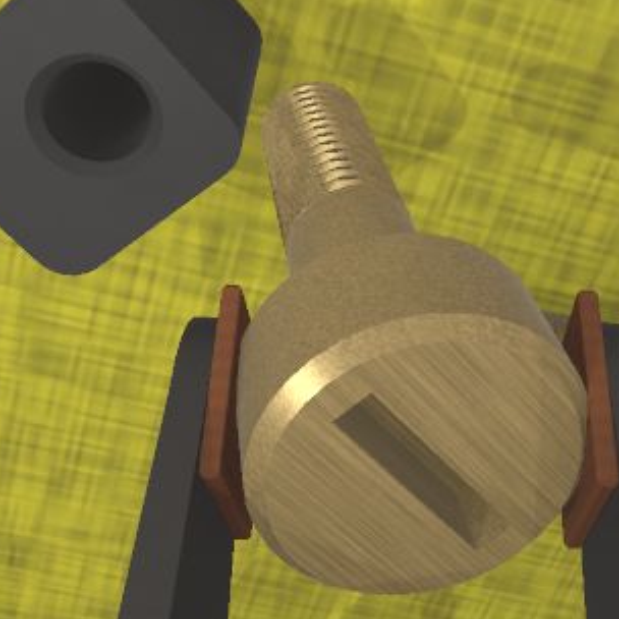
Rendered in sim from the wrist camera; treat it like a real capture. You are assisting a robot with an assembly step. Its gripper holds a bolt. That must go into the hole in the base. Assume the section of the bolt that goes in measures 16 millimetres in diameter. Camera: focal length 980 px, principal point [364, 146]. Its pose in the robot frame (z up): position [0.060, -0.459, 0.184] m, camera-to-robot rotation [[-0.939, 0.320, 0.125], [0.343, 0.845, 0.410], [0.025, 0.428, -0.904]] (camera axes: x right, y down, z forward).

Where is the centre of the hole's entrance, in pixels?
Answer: [93, 117]

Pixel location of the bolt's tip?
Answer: [312, 129]

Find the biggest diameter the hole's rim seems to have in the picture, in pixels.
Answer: 114 px

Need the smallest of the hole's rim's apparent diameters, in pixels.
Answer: 98 px

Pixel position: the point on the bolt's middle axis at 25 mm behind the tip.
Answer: [338, 208]

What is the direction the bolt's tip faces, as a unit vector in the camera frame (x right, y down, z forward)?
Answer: [-0.18, -0.42, 0.89]

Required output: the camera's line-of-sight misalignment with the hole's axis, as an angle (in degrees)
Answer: 27.2°

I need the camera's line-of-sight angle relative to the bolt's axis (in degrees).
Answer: 24.9°

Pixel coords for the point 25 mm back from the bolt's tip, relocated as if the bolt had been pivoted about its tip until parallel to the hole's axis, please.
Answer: [308, 210]

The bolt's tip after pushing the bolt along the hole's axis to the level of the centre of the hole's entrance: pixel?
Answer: [313, 118]

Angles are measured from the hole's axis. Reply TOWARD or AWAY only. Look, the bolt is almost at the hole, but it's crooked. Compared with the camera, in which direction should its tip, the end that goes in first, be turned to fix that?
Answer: TOWARD

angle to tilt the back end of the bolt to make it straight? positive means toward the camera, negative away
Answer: -3.2°

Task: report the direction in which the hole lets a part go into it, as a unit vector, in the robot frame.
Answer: [0.00, 0.00, -1.00]

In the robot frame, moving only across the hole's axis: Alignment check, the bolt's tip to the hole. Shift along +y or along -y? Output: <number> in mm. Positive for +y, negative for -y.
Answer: -11.8

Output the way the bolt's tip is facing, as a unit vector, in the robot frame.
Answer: [0.15, -0.05, -0.99]

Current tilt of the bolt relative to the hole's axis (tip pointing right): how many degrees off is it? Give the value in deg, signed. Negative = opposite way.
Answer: -8.3

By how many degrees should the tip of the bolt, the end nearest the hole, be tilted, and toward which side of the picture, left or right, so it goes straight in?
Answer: 8.3° to the right
